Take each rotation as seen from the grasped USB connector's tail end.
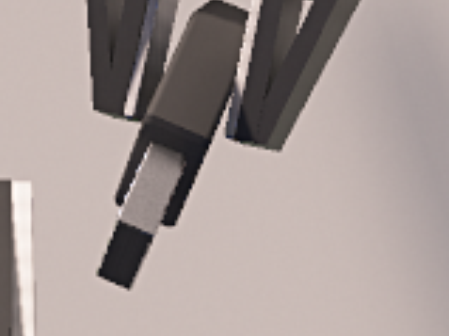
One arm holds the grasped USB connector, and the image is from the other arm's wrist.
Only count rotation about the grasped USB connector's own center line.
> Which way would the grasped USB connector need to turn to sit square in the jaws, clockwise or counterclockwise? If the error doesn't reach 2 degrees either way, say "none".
Clockwise
